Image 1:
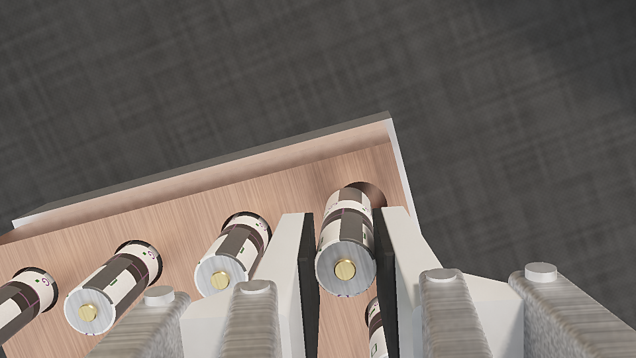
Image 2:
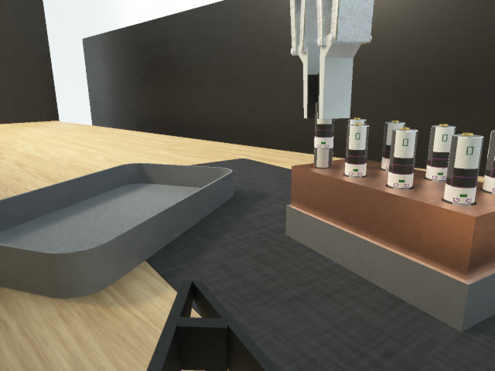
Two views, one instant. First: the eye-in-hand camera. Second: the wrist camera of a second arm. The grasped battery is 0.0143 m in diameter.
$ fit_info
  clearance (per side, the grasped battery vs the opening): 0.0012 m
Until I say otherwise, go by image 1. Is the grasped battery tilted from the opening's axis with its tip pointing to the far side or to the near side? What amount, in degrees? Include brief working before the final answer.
If it were straight, the grasped battery would be seen about 16° from end-on
It's seen about 16° from end-on
Its back end leans 16 - 16 = 0°
Answer: 0°

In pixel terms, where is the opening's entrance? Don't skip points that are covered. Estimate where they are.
[360, 207]

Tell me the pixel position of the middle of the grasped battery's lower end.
[348, 209]

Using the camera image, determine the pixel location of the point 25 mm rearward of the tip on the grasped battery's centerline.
[347, 234]

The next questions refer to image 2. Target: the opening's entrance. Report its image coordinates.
[320, 166]

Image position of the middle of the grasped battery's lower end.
[322, 167]

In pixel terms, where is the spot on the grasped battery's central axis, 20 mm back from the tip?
[323, 141]

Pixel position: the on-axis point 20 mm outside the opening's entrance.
[321, 141]

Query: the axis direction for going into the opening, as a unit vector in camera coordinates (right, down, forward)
[0.01, 0.97, 0.25]

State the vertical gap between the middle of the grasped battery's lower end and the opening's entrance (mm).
0.1

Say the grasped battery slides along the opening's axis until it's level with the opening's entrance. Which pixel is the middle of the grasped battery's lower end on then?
[322, 167]

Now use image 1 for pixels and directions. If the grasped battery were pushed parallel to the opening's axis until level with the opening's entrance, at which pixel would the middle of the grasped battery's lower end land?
[348, 209]
